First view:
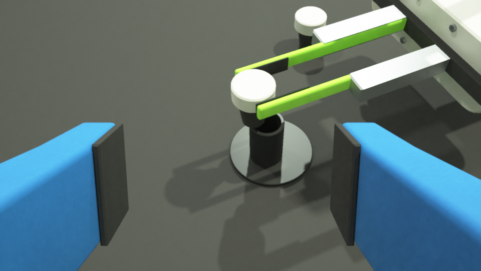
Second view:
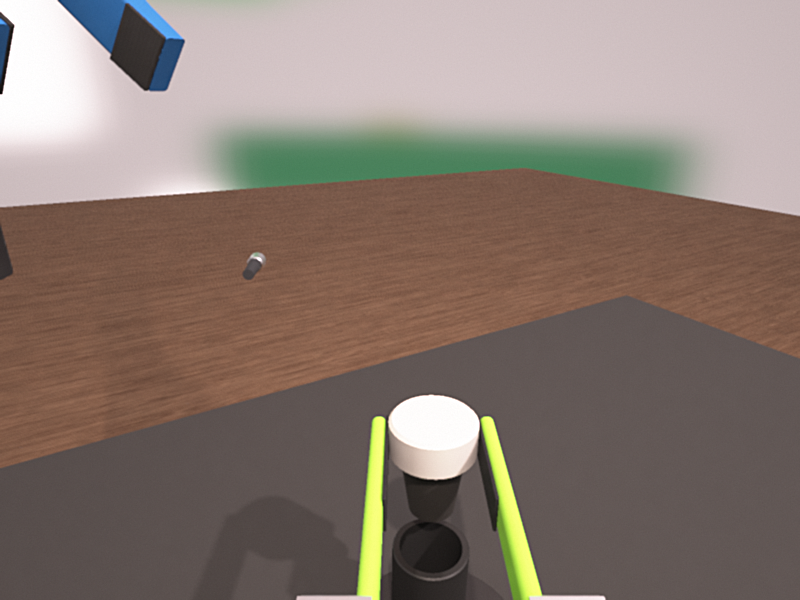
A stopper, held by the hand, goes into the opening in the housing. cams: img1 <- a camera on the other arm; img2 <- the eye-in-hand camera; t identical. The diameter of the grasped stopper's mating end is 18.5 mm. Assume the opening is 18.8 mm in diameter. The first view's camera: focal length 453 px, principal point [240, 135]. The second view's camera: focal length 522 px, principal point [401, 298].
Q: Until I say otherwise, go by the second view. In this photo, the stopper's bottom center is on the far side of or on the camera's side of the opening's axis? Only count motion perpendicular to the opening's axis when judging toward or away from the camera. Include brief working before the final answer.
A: The second view: bottom at [431, 504], opening at [430, 546]
The first view: bottom at [253, 119], opening at [266, 121]
Let g be the gap along the axis, d the offset away from the second view's camera, and s the offset to the right in the second view
s ≈ -0.5 mm
In the second view it looks 11.6 mm out along the axis: 0.68 g + 0.73 d = 11.6
In the first view it looks 1.6 mm out along the axis: 0.65 g - 0.28 d + 0.71 s = 1.6
Solving: g = 7.0 mm, d = 9.3 mm
Answer: far side
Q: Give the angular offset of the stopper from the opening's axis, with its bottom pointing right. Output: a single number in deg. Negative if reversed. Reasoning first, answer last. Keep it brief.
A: Bottom at [431, 504]
30 mm back along its center line: [433, 422]
If it were straight, that would be at [435, 422]
The difference has a component of 1.9 px left
At about 3.49 px/mm, that's 1.9 / 3.49 = 0.5 mm
Its back end leans asin(0.5 / 30) = 1° that way, so its bottom points right
Answer: 1
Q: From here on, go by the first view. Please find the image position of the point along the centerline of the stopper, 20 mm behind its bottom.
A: [253, 97]
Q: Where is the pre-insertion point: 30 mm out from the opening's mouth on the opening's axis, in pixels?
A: [267, 89]
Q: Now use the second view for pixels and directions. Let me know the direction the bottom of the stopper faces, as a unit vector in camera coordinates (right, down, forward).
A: [0.00, 0.93, 0.37]
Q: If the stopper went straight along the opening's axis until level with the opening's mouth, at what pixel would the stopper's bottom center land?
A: [430, 521]
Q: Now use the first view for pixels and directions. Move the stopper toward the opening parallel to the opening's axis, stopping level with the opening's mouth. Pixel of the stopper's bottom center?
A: [253, 126]
